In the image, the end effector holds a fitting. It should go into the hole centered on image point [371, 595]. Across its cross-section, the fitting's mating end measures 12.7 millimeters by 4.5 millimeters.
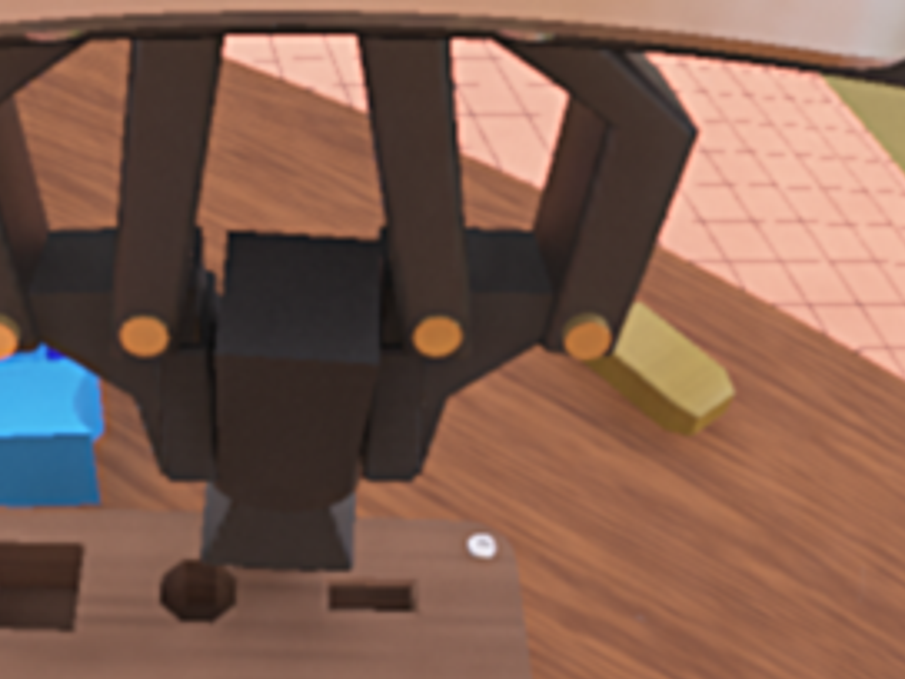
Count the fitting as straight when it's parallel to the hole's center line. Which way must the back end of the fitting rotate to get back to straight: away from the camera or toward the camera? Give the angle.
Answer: Away from the camera, 15°

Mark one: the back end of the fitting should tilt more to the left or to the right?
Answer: left

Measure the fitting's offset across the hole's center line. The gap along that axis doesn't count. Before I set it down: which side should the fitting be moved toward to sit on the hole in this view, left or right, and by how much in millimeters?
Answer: Right, 14.8 millimeters

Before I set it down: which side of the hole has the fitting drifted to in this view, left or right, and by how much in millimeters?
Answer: Left, 14.8 millimeters

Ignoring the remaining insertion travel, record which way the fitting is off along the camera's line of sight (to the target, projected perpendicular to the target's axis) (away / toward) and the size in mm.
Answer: Away, 3.2 mm

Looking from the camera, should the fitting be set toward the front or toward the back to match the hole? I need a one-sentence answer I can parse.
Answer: It should be set toward the front.

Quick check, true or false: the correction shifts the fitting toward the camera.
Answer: True
